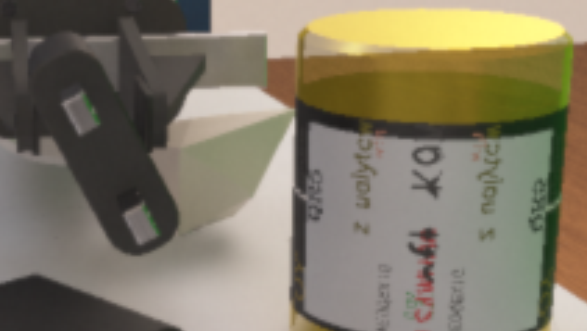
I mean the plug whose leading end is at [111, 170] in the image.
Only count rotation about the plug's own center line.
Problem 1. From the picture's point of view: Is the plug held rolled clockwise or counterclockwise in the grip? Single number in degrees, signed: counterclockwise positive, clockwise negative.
27.3

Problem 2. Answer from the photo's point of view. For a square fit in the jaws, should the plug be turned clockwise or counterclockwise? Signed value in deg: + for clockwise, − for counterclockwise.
27.3

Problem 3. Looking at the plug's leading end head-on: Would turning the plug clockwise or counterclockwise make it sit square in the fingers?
clockwise

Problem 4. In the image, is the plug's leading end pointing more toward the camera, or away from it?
toward
